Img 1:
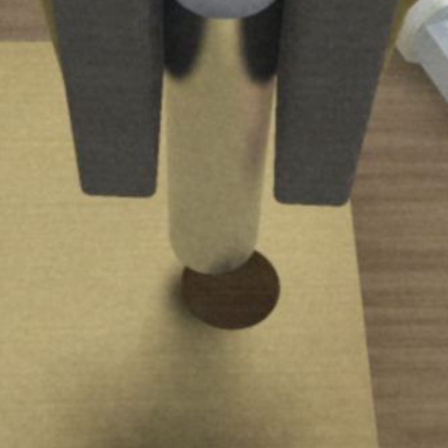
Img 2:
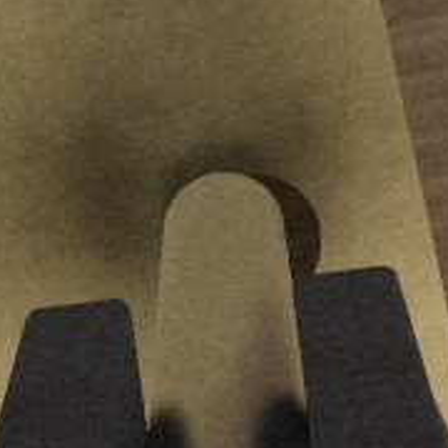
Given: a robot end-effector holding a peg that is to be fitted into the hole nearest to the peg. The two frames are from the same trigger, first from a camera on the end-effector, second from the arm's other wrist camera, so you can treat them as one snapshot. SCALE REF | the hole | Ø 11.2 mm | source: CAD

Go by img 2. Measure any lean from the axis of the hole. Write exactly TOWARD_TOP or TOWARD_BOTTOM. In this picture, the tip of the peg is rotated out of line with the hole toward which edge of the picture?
TOWARD_TOP

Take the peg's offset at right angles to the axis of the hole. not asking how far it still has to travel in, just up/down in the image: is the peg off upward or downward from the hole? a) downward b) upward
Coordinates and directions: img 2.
b

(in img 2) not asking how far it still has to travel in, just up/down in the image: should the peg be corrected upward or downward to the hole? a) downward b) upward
a

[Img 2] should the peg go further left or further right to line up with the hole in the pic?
further right

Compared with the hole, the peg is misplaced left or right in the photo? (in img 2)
Left

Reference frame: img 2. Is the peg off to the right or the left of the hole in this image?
The left
